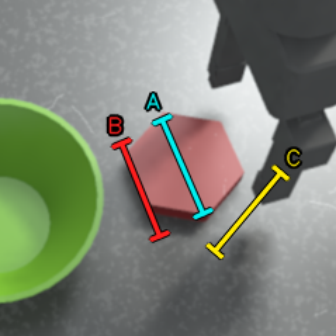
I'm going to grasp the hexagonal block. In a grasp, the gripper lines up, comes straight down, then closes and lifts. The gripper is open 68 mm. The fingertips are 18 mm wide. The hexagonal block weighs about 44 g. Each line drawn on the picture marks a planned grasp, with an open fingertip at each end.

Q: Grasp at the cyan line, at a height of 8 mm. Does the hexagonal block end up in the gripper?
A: No.
